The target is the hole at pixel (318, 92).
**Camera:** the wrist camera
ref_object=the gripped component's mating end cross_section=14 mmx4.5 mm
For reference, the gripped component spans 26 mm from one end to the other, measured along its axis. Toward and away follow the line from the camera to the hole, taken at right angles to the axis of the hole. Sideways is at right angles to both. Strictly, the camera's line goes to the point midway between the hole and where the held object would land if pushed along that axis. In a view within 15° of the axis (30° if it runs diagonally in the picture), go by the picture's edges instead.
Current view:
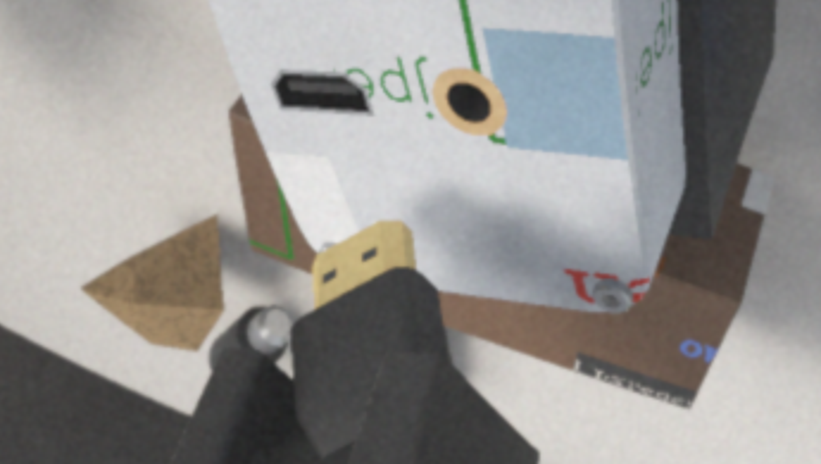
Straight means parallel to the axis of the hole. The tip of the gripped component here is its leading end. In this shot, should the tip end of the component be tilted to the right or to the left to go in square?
It should be tilted to the right.

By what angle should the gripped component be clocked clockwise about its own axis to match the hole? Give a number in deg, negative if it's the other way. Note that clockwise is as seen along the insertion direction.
13

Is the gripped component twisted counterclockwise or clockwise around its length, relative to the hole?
Counterclockwise

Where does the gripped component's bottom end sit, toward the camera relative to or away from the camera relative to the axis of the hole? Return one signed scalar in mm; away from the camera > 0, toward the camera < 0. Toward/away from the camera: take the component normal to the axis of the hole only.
3.9

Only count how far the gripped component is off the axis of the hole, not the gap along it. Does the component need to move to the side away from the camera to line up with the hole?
No

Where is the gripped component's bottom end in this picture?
(357, 245)

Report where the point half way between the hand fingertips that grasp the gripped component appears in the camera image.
(372, 402)

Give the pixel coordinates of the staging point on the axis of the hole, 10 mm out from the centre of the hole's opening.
(276, 148)

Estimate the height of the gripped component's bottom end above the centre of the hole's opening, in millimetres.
11.3

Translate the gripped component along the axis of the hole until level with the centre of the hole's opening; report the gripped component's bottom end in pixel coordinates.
(396, 178)
